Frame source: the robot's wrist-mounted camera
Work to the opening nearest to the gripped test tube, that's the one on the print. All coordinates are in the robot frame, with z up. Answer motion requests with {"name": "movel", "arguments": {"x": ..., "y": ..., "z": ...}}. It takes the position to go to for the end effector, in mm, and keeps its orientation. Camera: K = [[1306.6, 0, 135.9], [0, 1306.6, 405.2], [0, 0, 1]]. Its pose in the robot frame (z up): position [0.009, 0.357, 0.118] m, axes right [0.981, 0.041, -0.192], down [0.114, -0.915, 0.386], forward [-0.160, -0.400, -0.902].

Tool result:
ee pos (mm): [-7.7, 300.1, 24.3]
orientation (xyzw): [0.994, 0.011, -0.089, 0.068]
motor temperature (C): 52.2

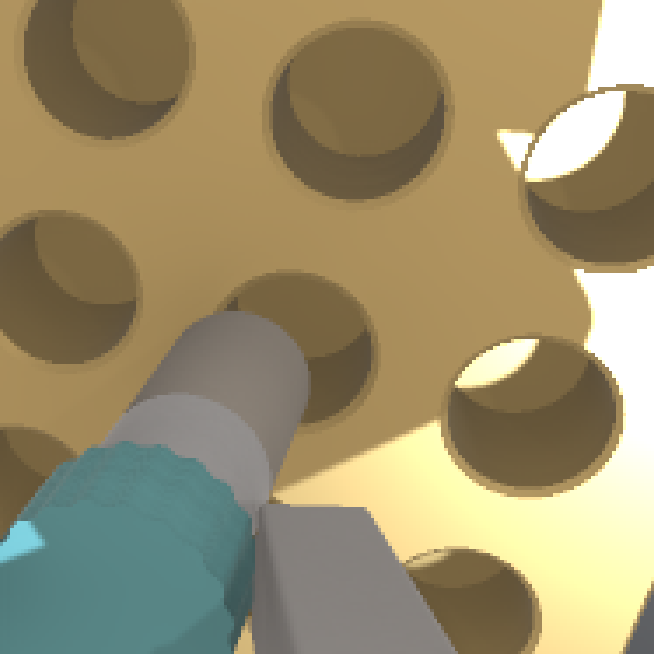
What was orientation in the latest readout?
[0.994, 0.011, -0.089, 0.068]
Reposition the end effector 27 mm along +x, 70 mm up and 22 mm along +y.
{"name": "movel", "arguments": {"x": 19.3, "y": 322.1, "z": 94.3}}
